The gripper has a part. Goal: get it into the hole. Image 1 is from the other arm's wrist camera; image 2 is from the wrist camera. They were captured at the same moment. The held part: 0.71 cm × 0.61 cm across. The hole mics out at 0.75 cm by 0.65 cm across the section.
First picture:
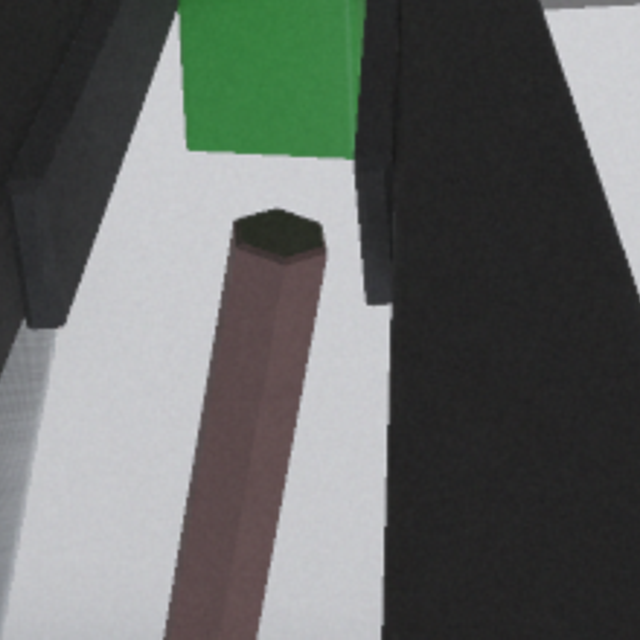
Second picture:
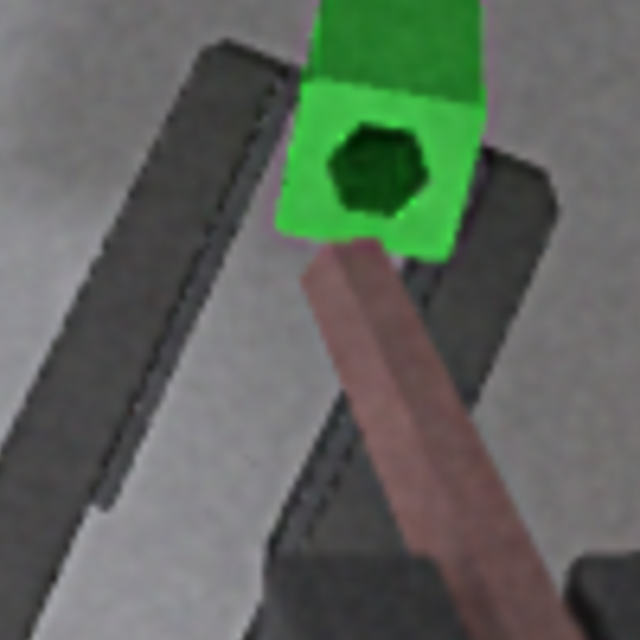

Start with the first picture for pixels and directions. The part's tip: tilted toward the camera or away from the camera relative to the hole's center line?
toward
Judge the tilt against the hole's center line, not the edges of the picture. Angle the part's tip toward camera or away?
away
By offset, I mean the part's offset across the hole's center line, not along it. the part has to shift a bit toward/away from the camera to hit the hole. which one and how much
away, 6.0 mm
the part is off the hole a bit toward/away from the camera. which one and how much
toward, 6.0 mm
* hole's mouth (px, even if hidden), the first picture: (297, 122)
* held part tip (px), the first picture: (281, 231)
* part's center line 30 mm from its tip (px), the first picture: (215, 604)
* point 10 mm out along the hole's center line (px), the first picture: (303, 253)
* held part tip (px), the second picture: (348, 277)
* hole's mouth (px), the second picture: (378, 171)
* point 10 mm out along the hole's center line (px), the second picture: (373, 222)
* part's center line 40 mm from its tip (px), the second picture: (479, 564)
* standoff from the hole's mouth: 5.3 mm
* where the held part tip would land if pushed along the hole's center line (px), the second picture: (351, 249)
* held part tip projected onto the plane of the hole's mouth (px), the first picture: (277, 157)
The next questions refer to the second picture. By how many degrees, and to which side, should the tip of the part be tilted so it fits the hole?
13° to the right
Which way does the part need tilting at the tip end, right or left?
Right
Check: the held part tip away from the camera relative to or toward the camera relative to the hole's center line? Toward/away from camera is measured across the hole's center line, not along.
away
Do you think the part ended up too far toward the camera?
No
